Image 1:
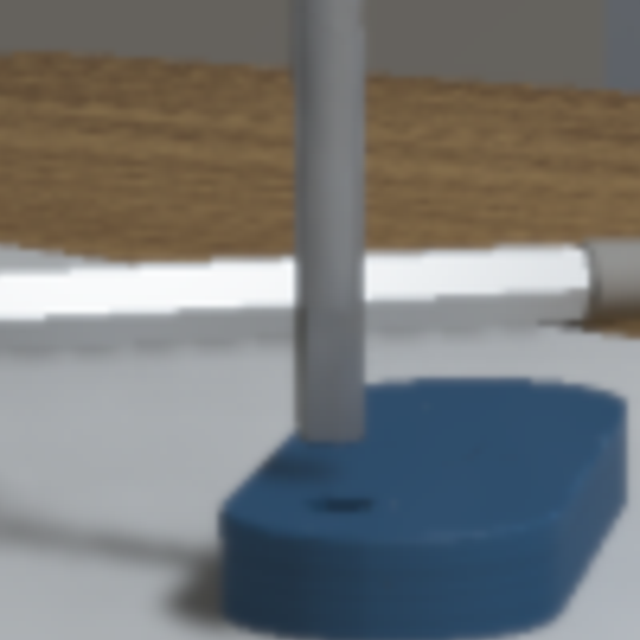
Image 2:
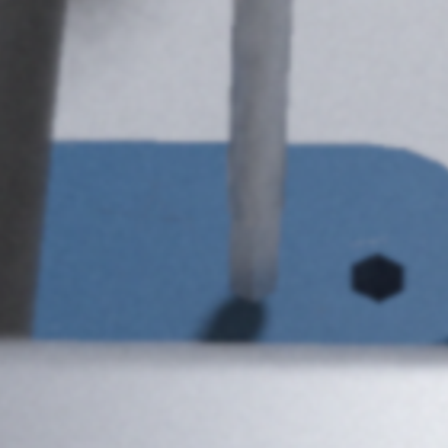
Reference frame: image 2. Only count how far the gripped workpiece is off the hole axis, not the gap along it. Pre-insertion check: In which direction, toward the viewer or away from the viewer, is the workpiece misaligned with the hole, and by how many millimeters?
Toward the viewer, 2.8 mm
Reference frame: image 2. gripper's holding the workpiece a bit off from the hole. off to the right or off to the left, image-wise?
to the left
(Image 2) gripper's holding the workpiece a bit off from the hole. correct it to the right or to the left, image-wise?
to the right
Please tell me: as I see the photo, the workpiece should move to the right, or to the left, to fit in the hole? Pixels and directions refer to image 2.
To the right
